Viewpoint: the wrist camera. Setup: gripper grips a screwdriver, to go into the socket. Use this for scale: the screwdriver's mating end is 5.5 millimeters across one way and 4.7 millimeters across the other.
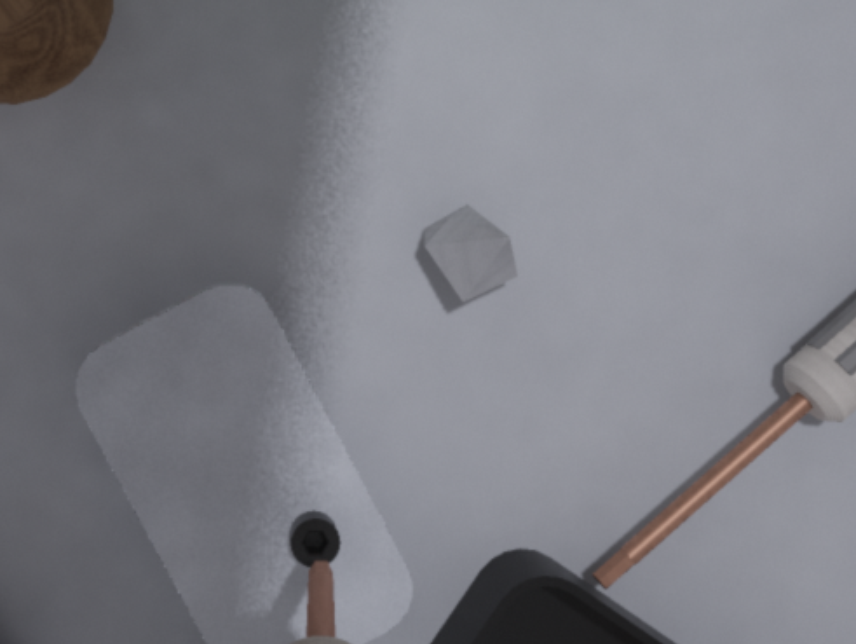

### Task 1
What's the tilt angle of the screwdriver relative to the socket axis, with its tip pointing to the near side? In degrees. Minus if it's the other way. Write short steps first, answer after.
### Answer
Tip at [320, 571]
30 mm back along its center line: [320, 613]
If it were straight, that would be at [333, 616]
The difference has a component of 6.3 px to the near side
At about 5.02 px/mm, that's 6.3 / 5.02 = 1.3 mm
Its tail end leans asin(1.3 / 30) = 2° that way, so its tip points to the far side
So: -2
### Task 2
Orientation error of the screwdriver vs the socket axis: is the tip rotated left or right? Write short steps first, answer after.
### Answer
Tip at [320, 571]
30 mm back along its center line: [320, 613]
If it were straight, that would be at [333, 616]
The difference has a component of 11.0 px left
At about 5.1 px/mm, that's 11.0 / 5.1 = 2.2 mm
Its tail end leans asin(2.2 / 30) = 4° that way, so its tip points right
So: right
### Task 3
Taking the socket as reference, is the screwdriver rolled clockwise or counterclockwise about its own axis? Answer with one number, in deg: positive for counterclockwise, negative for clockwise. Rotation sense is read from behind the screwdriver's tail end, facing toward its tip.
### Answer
-2
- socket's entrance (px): [315, 543]
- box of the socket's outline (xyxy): [303, 532, 327, 554]
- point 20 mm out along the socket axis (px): [322, 567]
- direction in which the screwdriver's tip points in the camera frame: [0.00, -0.01, 1.00]
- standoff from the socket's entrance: 22.8 mm
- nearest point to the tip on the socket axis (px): [323, 571]
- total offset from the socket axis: 0.6 mm
